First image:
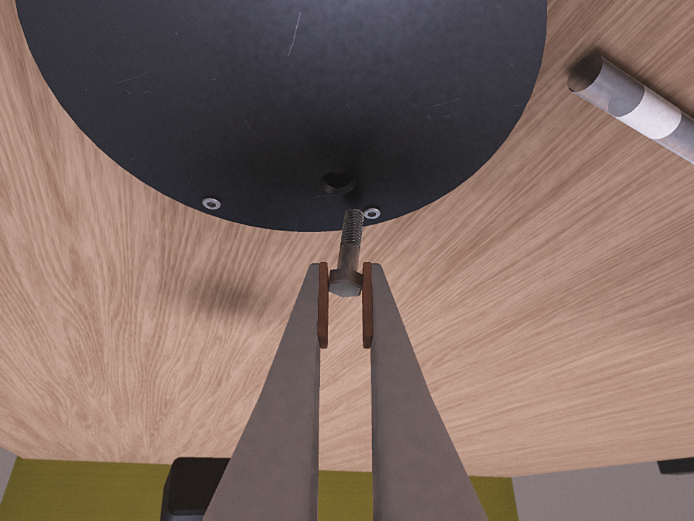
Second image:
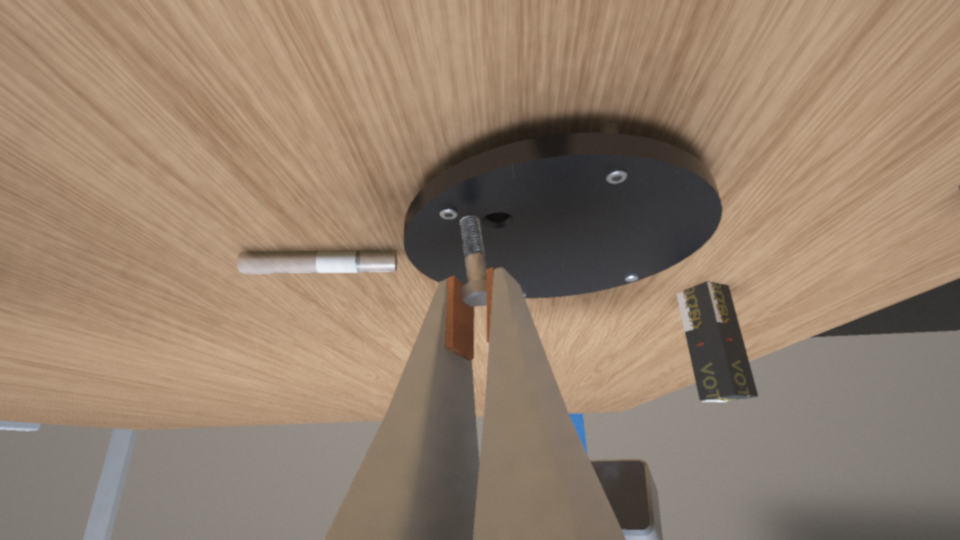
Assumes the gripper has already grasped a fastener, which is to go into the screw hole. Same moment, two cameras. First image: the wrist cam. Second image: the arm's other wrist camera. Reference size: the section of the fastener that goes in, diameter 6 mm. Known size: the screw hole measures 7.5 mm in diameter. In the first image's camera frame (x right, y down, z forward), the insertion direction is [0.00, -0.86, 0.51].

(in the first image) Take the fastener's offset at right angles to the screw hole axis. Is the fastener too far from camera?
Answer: Yes
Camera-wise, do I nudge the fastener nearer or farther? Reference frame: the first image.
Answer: nearer
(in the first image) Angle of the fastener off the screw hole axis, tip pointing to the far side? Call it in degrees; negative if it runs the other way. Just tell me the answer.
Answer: 0
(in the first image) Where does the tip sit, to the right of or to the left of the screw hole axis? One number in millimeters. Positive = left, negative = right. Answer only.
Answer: -5
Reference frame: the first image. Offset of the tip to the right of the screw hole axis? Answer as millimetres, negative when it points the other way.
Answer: 5
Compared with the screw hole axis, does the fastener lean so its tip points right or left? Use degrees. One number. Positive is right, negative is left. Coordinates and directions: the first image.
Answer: 7
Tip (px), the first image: [354, 213]
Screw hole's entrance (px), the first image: [337, 183]
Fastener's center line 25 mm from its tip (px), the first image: [344, 287]
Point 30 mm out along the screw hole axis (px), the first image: [336, 275]
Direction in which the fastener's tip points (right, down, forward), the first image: [0.12, -0.86, 0.50]
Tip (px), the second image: [469, 220]
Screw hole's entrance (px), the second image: [497, 220]
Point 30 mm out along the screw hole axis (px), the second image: [502, 311]
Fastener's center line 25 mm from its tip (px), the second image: [480, 297]
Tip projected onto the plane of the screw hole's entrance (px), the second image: [469, 210]
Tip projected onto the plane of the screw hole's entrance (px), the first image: [354, 204]
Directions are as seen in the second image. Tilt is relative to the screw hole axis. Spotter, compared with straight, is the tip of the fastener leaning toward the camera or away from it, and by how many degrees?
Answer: Away from the camera, 3°
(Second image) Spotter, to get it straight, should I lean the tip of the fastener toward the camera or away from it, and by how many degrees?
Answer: Toward the camera, 3°
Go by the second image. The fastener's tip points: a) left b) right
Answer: a
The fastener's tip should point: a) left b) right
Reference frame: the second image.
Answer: b
